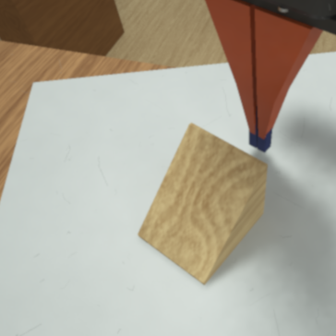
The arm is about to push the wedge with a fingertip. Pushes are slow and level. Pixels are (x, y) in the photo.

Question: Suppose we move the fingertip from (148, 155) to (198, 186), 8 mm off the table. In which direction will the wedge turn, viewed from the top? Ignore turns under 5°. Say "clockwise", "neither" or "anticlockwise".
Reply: clockwise
